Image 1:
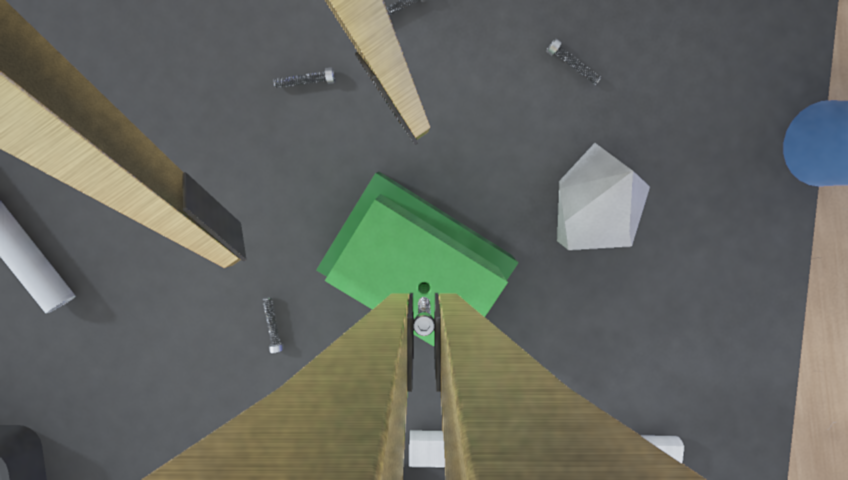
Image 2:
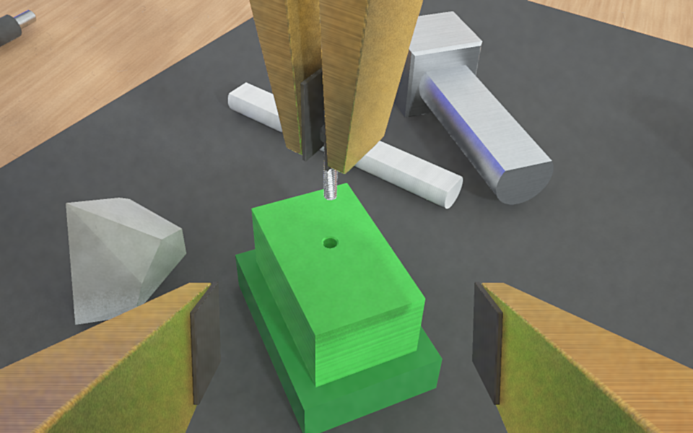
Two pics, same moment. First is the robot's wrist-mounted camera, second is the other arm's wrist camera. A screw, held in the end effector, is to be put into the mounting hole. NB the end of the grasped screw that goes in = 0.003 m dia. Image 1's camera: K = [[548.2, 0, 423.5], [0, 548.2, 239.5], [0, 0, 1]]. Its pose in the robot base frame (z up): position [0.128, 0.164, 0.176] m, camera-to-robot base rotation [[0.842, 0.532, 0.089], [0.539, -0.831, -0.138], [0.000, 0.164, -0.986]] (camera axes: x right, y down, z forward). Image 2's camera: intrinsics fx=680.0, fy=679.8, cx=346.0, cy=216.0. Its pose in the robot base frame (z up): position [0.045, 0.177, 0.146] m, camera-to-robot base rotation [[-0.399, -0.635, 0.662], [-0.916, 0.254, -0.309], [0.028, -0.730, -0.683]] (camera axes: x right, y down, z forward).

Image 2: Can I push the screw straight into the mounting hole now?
Yes. It's lined up and straight, so push it straight in.
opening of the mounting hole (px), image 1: (424, 288)
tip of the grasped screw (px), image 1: (424, 302)
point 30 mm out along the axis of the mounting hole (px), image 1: (424, 322)
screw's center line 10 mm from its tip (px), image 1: (424, 314)
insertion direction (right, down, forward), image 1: [0.00, -0.16, 0.99]
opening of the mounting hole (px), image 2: (330, 242)
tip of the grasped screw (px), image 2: (330, 196)
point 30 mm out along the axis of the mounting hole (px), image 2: (331, 139)
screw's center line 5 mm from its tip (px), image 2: (330, 178)
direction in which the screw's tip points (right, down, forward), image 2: [-0.03, 0.73, 0.69]
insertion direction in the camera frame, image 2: [-0.03, 0.73, 0.68]
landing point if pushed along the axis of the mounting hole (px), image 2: (329, 242)
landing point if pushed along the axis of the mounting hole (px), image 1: (424, 287)
